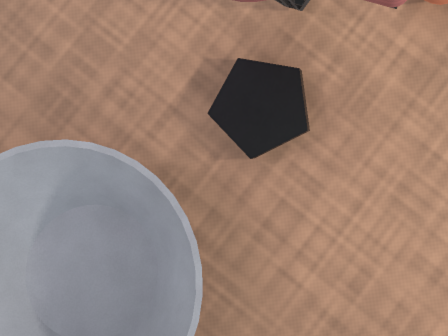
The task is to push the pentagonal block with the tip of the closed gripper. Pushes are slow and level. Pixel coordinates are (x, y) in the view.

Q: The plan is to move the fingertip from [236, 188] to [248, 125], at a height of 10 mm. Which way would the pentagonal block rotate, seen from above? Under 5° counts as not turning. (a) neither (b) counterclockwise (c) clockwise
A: a
